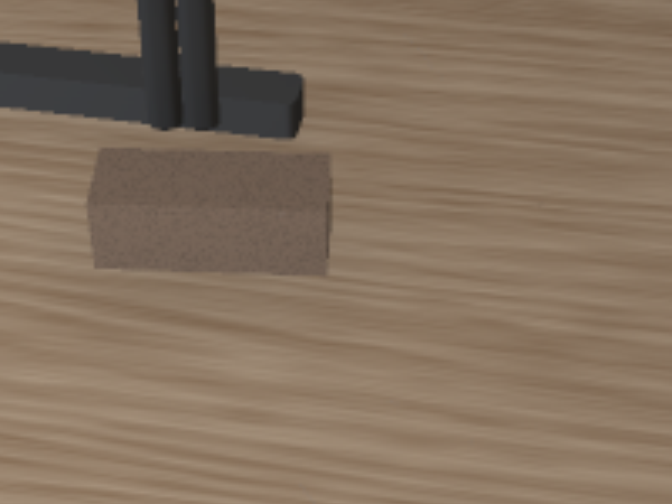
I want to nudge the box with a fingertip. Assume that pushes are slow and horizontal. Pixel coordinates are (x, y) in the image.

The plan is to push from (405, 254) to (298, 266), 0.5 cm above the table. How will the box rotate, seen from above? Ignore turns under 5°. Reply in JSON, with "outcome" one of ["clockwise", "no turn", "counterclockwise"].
{"outcome": "clockwise"}
